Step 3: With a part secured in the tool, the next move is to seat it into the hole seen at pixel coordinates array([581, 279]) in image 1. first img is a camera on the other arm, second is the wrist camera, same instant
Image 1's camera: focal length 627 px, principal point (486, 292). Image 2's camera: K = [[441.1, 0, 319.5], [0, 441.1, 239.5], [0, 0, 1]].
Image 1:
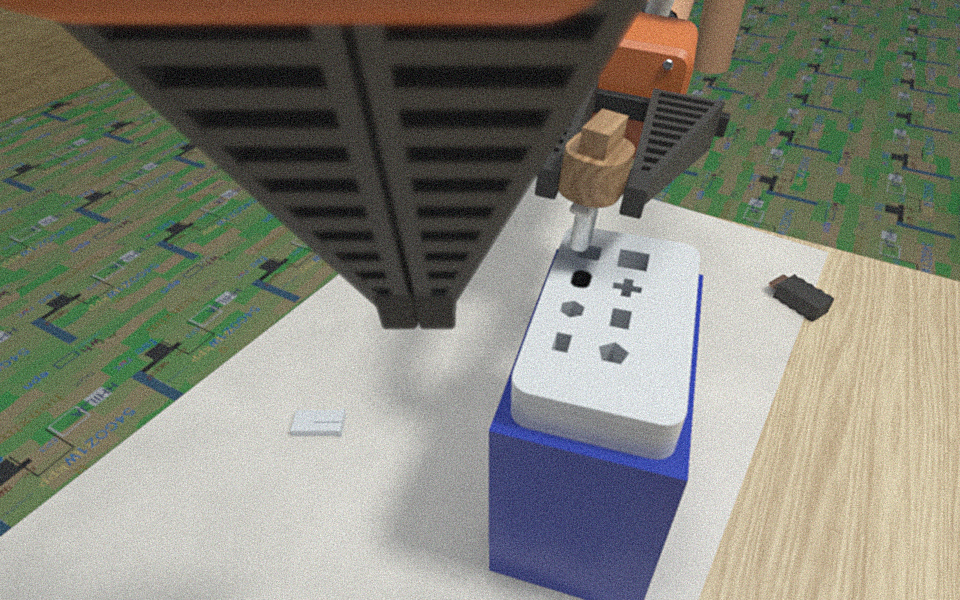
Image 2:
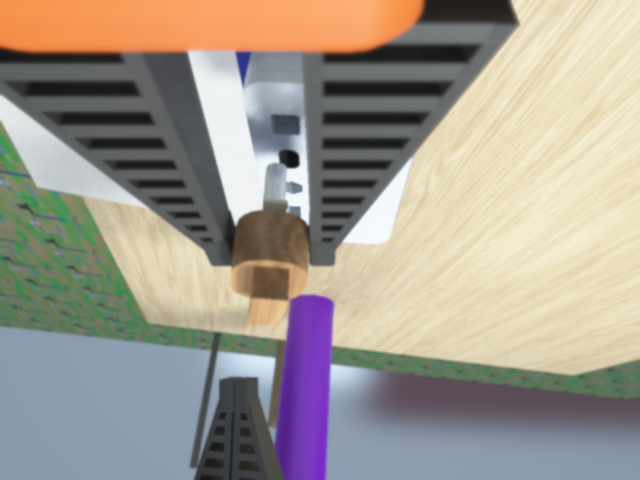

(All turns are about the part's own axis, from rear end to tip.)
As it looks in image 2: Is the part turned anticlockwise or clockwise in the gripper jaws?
Clockwise
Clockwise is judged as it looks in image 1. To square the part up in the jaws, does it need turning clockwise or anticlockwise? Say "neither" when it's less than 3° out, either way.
Anticlockwise
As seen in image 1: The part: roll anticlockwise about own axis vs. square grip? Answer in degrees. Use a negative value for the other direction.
-11
